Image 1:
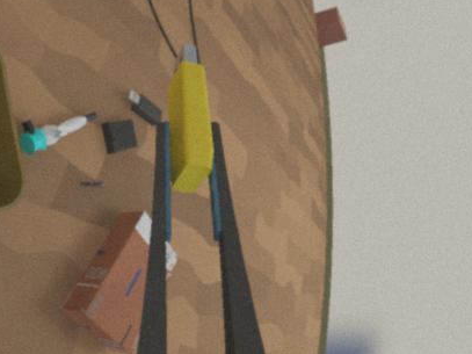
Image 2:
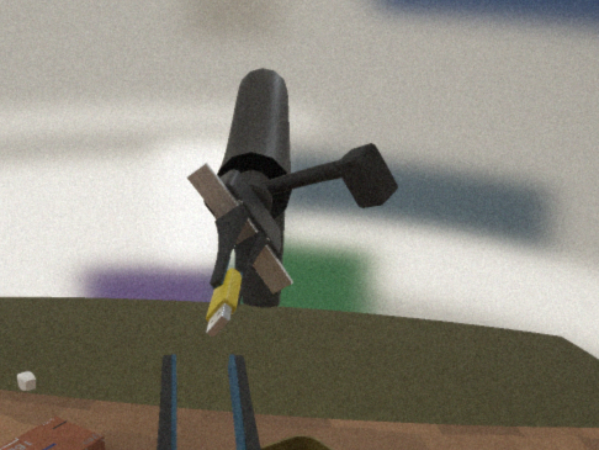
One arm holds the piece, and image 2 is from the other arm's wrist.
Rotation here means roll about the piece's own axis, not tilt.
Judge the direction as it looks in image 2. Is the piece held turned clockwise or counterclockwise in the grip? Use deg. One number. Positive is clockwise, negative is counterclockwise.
-18
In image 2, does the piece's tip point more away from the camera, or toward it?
Toward
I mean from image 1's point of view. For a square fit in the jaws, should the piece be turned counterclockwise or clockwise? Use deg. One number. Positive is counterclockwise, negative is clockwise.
18
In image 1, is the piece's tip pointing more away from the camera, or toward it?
Away
